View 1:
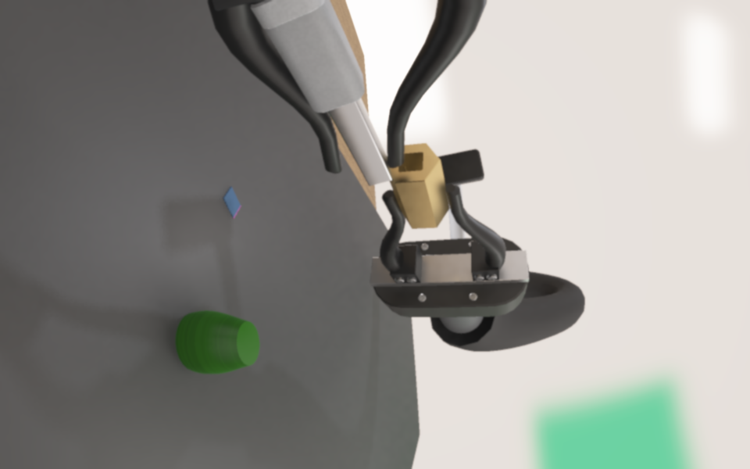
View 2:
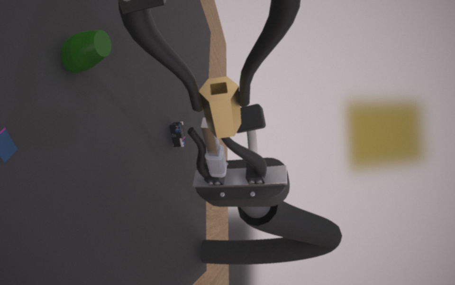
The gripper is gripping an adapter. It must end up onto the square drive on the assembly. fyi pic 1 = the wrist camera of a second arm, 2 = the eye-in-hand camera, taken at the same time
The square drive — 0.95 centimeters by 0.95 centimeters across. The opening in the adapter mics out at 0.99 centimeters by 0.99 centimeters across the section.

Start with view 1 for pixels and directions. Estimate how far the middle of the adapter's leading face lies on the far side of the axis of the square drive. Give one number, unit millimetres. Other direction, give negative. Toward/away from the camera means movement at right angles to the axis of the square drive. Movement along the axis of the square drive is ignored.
2.2
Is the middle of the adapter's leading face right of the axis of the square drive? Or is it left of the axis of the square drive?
Right
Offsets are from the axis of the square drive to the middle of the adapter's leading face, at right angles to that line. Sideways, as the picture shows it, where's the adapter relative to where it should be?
Too far right
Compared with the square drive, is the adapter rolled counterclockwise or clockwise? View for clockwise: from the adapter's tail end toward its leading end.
Counterclockwise
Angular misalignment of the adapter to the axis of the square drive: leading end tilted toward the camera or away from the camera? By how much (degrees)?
Away, 1°
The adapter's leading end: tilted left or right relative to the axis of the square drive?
Right
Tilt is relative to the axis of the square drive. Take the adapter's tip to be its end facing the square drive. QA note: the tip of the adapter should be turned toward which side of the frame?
Left
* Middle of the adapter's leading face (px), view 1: (411, 161)
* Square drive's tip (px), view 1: (379, 173)
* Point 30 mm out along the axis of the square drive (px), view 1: (398, 213)
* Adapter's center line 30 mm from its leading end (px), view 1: (423, 204)
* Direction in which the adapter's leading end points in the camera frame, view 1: [-0.27, -0.49, -0.83]
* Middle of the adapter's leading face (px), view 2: (224, 125)
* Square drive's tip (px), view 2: (208, 122)
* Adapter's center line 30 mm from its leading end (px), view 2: (219, 94)
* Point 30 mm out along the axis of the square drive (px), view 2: (202, 93)
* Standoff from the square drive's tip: 3.0 mm
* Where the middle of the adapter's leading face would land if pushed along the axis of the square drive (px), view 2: (224, 128)
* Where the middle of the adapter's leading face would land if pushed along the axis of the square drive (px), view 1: (409, 157)
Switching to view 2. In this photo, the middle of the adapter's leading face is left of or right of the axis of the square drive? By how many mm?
Right, 11.2 mm
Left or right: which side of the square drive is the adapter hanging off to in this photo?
right
